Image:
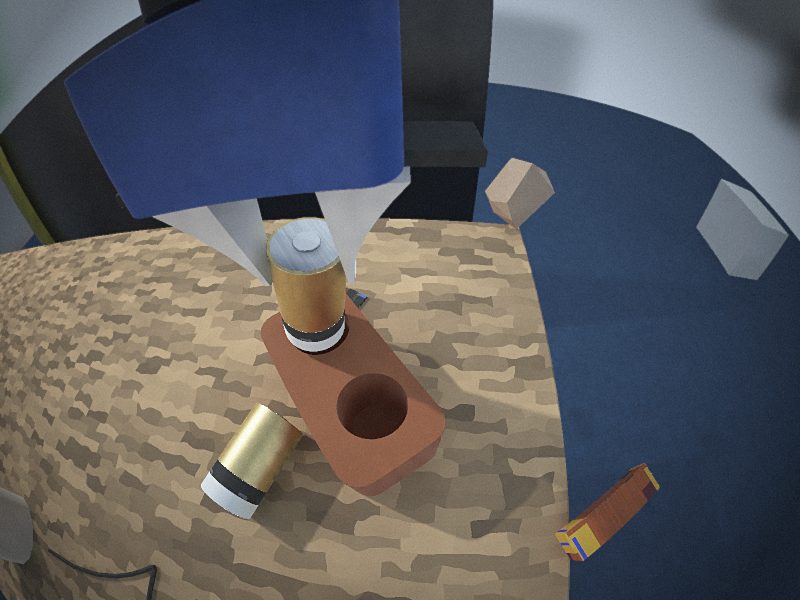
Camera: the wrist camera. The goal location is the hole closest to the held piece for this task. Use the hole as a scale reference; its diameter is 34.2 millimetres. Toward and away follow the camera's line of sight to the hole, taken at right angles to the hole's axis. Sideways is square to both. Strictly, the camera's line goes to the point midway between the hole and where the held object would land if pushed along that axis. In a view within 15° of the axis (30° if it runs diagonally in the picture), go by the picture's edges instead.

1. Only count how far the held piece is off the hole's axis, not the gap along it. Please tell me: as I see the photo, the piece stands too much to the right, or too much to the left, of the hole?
Too much to the left

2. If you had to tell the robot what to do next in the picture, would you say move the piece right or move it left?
I'd say move it right.

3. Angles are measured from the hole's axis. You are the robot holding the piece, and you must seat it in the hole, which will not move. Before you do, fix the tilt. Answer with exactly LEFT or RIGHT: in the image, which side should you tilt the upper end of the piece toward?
LEFT

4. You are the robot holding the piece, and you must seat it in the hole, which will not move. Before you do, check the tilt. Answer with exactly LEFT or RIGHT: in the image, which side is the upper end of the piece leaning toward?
RIGHT

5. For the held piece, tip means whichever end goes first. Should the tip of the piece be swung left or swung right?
It should be swung right.

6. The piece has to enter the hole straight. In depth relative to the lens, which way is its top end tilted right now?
Toward the lens

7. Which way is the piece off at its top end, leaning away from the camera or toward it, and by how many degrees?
Toward the camera, 7°

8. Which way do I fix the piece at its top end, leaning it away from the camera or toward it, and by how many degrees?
Away from the camera, 7°
